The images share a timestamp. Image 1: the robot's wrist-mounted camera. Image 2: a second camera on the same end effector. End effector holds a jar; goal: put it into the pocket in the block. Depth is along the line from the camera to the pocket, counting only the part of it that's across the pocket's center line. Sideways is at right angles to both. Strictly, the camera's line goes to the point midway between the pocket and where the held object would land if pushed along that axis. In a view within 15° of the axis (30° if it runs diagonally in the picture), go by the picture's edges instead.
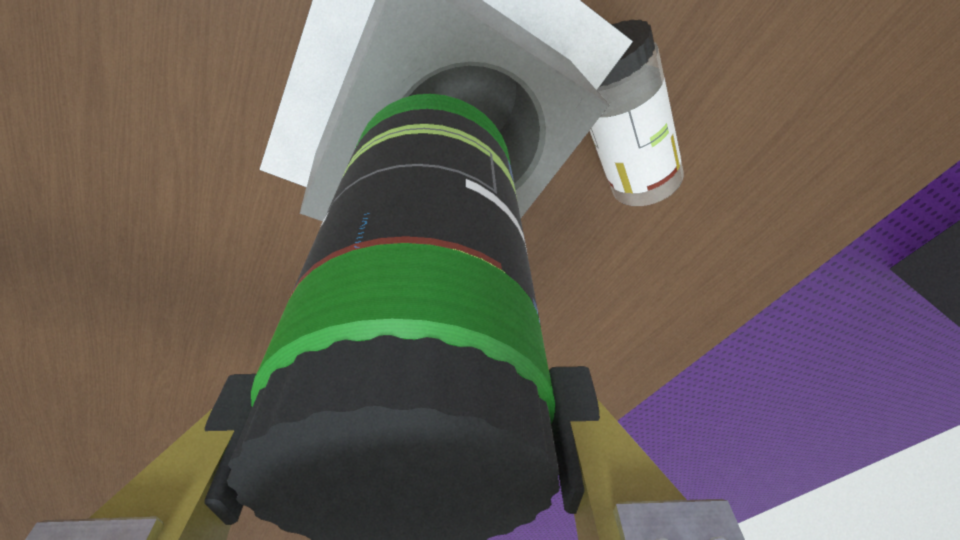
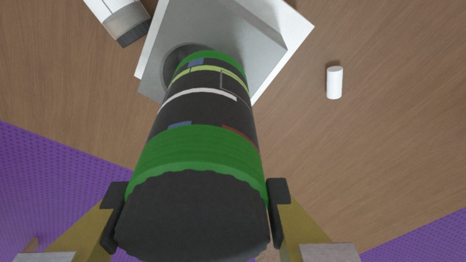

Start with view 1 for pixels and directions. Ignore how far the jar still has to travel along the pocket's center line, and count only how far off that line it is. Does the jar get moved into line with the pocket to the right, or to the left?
right
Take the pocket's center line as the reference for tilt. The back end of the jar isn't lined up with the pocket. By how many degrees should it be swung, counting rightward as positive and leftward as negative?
+6°
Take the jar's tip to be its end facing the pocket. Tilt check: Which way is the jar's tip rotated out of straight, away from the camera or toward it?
The tip is rotated 4° away from the camera.
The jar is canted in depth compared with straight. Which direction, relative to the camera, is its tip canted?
Away from the camera
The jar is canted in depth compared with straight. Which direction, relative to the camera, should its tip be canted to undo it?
Toward the camera
